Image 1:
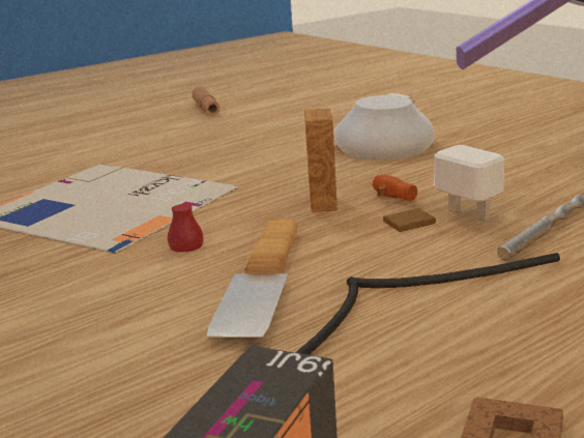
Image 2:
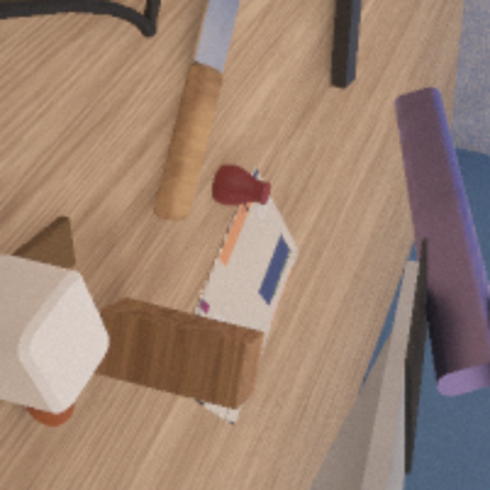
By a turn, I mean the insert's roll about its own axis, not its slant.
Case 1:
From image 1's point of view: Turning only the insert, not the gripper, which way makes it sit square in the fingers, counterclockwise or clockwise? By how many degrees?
15° counterclockwise
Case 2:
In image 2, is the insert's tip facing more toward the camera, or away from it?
away
